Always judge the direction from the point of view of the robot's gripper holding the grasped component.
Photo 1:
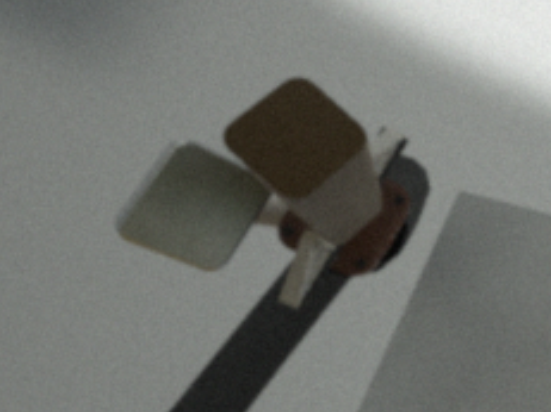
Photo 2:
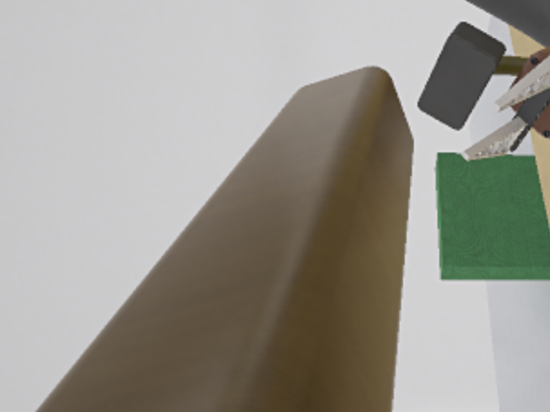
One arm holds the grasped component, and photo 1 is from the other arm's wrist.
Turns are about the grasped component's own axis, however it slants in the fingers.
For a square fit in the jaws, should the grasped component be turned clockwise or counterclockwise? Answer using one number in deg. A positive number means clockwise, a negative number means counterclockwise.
16
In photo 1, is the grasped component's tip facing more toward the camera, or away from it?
Toward
